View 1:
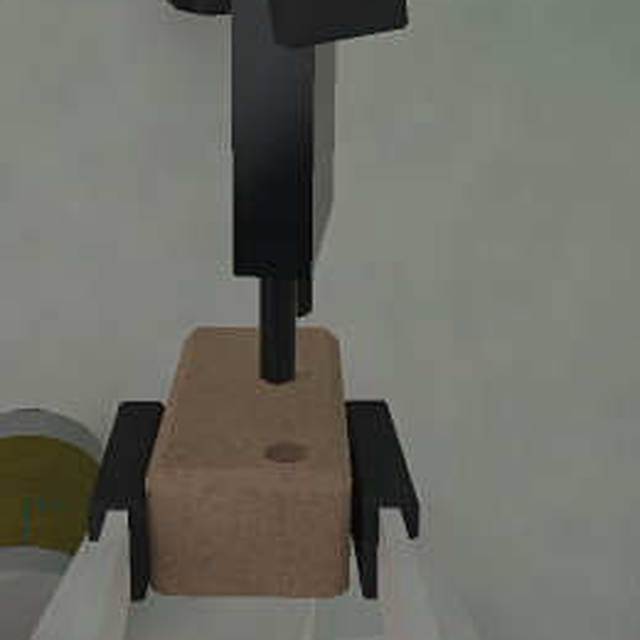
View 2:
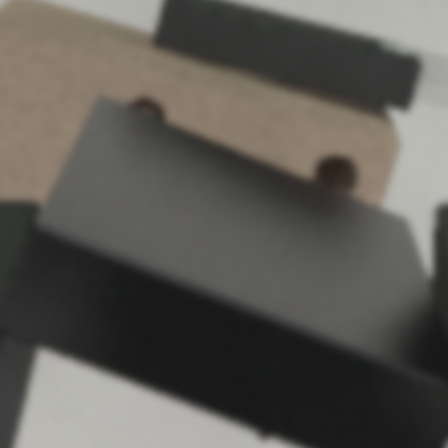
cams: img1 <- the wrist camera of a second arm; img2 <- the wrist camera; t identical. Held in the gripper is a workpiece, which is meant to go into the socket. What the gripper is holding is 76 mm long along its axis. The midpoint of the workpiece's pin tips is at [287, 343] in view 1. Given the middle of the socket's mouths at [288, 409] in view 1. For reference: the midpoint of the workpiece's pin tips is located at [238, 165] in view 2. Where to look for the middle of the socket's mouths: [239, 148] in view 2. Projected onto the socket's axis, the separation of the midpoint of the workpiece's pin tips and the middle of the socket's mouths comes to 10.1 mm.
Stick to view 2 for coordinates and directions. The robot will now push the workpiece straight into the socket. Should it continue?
No. Turn the workpiece 5° anticlockwise, as seen from its rear end. Then push it straight in.

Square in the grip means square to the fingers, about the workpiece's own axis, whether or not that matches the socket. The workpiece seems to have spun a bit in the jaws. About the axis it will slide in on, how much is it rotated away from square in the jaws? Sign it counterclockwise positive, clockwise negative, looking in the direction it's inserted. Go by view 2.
-22°

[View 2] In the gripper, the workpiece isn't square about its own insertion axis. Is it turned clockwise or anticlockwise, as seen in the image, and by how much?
clockwise, 22°

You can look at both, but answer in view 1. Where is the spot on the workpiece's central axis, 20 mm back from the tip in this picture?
[289, 205]

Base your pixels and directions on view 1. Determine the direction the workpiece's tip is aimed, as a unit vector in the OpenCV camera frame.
[0.00, 0.96, 0.27]

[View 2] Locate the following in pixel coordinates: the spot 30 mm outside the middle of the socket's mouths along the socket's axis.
[239, 203]

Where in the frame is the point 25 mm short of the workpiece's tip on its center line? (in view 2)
[237, 213]

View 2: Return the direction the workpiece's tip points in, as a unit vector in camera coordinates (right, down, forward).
[-0.03, -0.12, 0.99]

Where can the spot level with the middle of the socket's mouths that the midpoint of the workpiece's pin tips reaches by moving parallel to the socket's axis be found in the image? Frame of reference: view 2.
[238, 148]

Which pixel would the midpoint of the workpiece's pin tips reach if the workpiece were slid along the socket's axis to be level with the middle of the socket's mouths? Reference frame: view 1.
[287, 409]
